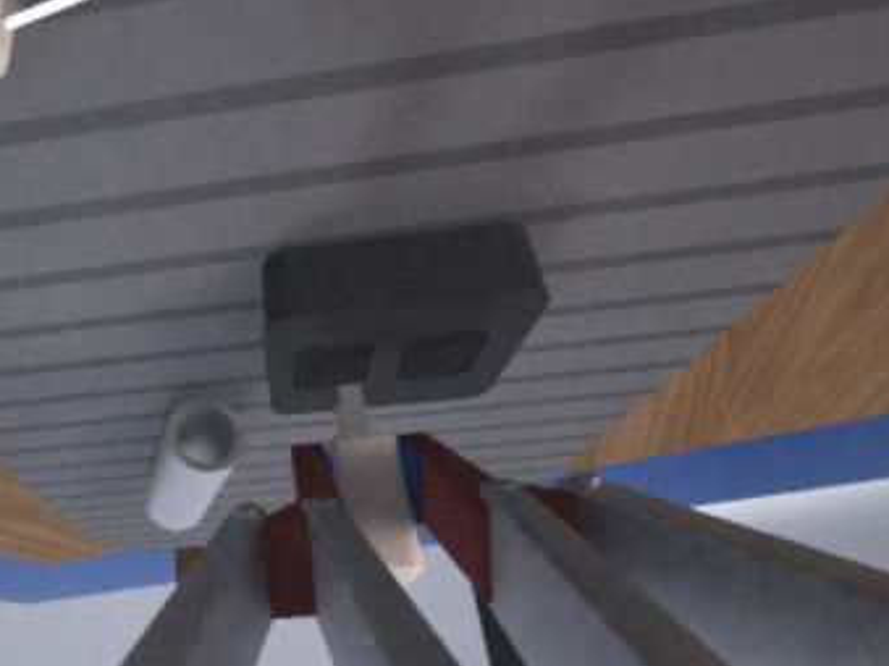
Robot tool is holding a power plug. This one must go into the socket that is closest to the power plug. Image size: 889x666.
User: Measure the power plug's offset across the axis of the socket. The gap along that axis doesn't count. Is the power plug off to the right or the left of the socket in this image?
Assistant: The right

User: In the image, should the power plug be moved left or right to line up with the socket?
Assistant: Left

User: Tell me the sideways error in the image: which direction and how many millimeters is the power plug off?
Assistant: Right, 3.0 mm

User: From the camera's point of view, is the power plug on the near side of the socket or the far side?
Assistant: The near side.
